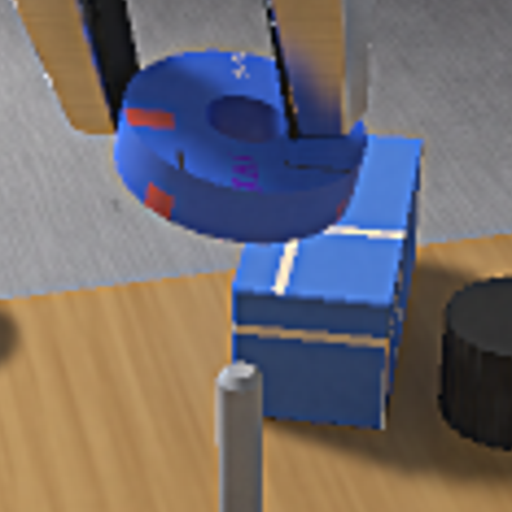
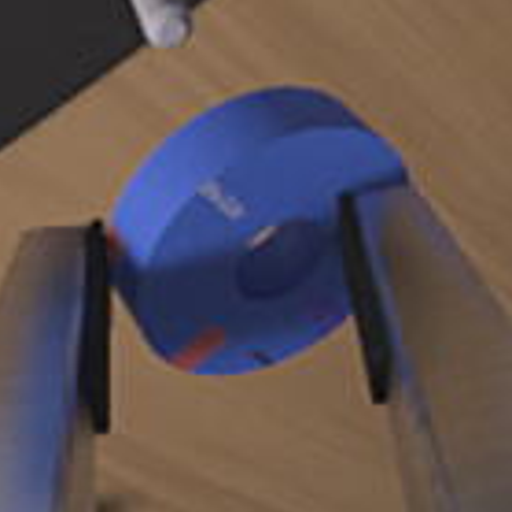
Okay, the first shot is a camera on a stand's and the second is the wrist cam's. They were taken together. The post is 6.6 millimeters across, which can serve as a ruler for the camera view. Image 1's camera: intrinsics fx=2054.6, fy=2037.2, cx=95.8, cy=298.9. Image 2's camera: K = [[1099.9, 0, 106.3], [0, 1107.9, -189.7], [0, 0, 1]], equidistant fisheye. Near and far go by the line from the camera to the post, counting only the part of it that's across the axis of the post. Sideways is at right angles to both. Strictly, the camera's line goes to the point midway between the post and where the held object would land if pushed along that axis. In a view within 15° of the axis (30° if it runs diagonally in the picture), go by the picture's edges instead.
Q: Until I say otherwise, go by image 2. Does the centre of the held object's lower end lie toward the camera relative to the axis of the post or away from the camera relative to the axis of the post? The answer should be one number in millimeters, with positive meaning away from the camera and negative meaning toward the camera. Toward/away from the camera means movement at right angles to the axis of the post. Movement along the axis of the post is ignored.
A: 2
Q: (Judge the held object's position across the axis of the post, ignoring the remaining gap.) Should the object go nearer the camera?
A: Yes
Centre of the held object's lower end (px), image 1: (233, 170)
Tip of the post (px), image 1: (240, 370)
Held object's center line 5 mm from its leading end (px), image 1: (240, 140)
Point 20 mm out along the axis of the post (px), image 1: (241, 253)
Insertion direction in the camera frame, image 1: [0.04, 0.83, 0.56]
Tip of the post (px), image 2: (172, 32)
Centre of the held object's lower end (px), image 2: (243, 213)
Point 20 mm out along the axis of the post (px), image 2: (209, 119)
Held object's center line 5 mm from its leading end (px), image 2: (265, 240)
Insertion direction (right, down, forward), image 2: [-0.17, -0.33, 0.93]
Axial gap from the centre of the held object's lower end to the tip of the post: 35 mm
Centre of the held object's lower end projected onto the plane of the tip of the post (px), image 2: (173, 48)
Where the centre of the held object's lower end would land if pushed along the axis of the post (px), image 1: (232, 379)
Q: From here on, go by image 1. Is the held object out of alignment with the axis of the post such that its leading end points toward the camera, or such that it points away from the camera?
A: Away
